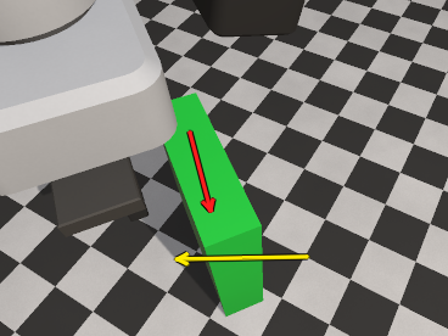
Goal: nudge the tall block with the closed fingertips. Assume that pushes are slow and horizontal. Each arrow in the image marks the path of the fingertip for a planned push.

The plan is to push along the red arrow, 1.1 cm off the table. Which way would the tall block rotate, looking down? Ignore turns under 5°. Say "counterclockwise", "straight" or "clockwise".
straight

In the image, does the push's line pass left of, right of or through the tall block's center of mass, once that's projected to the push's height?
Through it

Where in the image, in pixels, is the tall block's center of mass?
[212, 213]

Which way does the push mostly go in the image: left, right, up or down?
down

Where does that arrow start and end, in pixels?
From [189, 132] to [210, 210]
